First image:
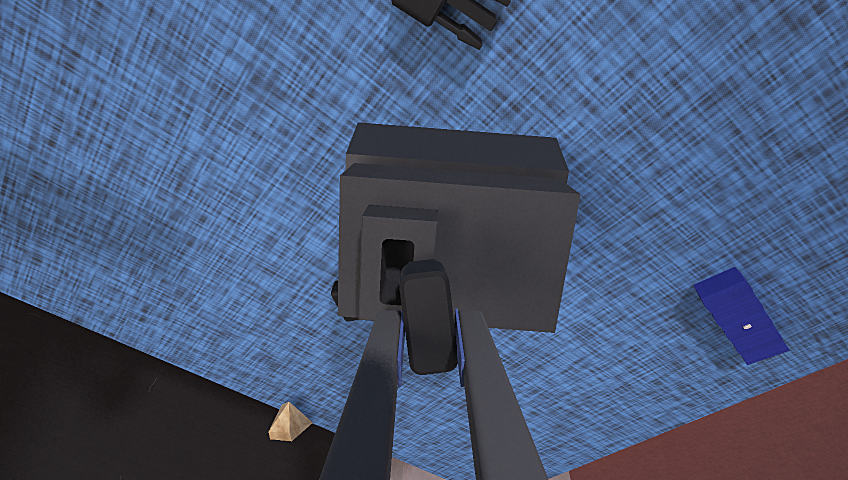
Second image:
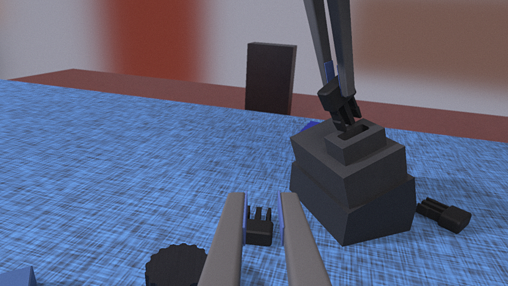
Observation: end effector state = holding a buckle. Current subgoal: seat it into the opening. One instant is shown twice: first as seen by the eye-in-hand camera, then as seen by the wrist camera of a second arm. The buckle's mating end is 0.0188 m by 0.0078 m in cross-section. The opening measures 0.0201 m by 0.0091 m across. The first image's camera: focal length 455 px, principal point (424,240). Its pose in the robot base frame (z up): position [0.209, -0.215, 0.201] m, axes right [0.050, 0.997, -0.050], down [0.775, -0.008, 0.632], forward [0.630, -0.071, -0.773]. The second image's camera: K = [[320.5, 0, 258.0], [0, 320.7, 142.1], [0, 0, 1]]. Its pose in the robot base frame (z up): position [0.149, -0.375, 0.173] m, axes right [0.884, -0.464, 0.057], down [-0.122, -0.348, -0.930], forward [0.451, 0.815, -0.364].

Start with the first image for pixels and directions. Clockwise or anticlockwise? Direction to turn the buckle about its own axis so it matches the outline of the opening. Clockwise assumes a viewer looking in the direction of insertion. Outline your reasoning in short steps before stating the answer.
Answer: Across its tip, its midline runs from (411,291) to (438,287)
Matched to the opening, that would run from (411,288) to (438,290)
So it's rolled about 11° anticlockwise
So: clockwise

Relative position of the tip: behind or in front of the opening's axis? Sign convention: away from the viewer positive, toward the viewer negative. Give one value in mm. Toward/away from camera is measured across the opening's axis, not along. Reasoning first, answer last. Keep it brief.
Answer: The first image: tip at (425,289), opening at (396,273)
The second image: tip at (349,123), opening at (353,132)
Let g be the gap along the axis, d the offset away from the first image's camera, and s the offset to the right in the first image
s ≈ 8.7 mm
In the first image it looks 2.8 mm out along the axis: 0.39 g + 0.92 d - 0.08 s = 2.8
In the second image it looks 6.2 mm out along the axis: 0.86 g + 0.24 d + 0.44 s = 6.2
Solving: g = 1.9 mm, d = 3.0 mm
So: 3.0

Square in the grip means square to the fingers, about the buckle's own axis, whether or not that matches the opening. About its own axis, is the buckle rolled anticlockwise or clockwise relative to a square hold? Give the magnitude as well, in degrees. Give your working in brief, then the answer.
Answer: Across its tip, its midline runs from (411,291) to (438,287)
Square in the fingers, that would run from (411,289) to (438,289)
So it's rolled about 7° anticlockwise
So: 7 degrees anticlockwise

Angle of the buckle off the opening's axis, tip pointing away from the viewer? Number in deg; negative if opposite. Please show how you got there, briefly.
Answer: If it were straight, the buckle would be seen about 24° from end-on
It's seen about 14° from end-on
Its back end leans 24 - 14 = 10° toward the viewer, so its tip points away from the viewer
So: 10
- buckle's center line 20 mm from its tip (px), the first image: (427,309)
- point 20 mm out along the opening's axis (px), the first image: (389,304)
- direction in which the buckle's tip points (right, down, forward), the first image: [-0.03, -0.13, 0.99]
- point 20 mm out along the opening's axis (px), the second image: (348,104)
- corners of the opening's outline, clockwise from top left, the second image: (336,136), (361,123), (370,128), (344,141)
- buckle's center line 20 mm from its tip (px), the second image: (339,98)
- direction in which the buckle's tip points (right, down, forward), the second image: [0.46, 0.76, 0.47]
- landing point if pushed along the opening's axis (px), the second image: (349,125)
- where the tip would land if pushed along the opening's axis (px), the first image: (425,286)

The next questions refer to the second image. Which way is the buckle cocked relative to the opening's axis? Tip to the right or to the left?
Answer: right
